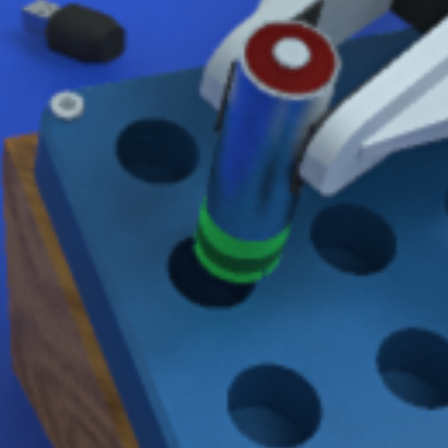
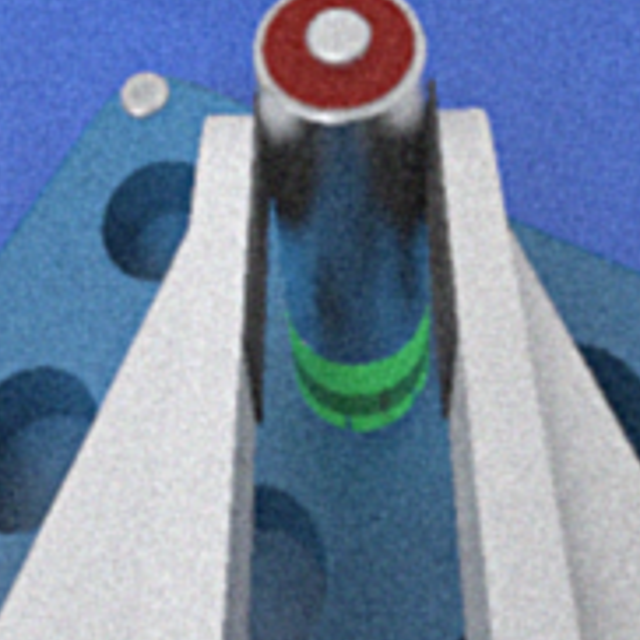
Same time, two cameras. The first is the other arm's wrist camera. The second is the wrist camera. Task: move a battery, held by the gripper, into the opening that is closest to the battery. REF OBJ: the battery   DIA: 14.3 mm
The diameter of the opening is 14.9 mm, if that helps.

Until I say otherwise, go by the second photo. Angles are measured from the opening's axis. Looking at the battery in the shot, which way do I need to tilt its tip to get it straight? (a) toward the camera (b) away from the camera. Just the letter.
b

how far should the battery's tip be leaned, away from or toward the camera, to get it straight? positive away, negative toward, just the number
+4°

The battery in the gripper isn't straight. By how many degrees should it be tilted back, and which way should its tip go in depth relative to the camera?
4°, tip away from the camera

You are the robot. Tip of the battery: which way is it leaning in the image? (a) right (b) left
a

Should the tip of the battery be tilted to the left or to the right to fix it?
The tip should be tilted to the left.

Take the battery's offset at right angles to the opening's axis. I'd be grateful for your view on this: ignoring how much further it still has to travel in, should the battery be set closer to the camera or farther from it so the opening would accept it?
farther
